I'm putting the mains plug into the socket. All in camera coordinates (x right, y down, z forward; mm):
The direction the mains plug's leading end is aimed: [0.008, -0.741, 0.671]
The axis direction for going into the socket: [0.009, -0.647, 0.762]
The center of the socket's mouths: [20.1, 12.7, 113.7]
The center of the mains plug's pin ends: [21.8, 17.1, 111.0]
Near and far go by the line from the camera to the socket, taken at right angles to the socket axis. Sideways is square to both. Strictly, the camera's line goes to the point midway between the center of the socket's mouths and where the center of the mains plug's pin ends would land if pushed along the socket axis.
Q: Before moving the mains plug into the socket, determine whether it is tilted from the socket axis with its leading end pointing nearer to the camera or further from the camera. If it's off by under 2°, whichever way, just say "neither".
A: Nearer
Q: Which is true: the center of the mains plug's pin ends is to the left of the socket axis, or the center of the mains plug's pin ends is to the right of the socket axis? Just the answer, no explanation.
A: Right
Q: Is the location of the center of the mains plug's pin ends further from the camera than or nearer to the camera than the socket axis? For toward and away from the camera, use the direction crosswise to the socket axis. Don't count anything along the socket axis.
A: Further
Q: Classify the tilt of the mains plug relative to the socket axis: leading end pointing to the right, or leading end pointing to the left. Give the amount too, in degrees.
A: Right, 2°
